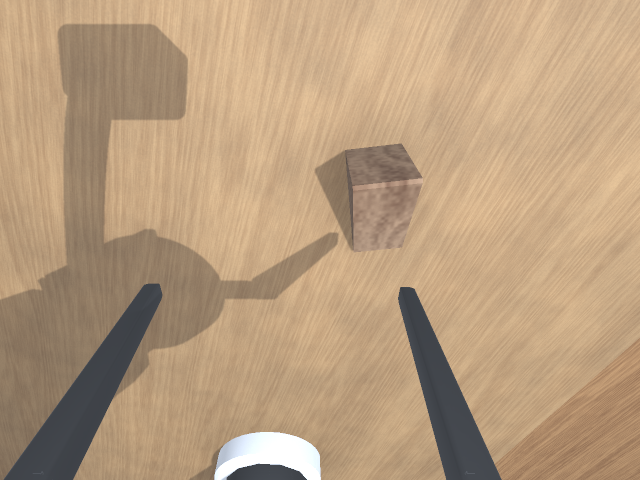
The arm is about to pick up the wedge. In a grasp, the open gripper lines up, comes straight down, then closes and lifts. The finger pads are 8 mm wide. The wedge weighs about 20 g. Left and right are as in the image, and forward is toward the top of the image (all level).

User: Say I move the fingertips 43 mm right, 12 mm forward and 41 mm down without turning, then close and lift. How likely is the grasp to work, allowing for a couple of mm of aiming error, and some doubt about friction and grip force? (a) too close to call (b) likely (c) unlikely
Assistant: b

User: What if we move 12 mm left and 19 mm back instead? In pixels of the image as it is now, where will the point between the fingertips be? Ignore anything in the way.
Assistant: (253, 328)

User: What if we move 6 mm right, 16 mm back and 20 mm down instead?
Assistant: (299, 287)

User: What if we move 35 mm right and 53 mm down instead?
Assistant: (360, 218)

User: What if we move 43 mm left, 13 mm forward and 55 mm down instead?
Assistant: (195, 193)
